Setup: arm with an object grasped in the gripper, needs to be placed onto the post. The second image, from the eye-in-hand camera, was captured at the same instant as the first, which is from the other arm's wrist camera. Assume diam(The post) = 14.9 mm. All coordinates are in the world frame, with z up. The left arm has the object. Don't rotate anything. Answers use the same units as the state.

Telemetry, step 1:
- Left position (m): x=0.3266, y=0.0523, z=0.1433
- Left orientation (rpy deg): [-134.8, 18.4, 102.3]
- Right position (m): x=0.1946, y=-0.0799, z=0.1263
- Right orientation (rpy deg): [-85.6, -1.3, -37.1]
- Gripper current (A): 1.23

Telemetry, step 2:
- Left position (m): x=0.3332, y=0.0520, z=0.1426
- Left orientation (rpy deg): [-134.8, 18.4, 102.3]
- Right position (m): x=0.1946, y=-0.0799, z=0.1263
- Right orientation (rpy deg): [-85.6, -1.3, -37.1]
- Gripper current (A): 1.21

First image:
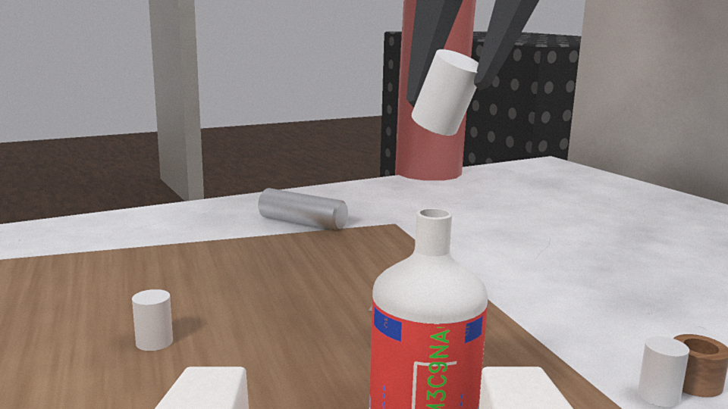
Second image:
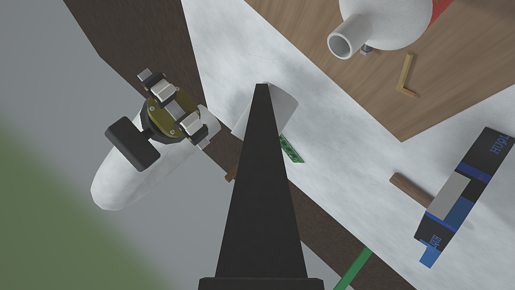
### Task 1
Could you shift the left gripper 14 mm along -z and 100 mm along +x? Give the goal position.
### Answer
x=0.4332, y=0.0520, z=0.1286
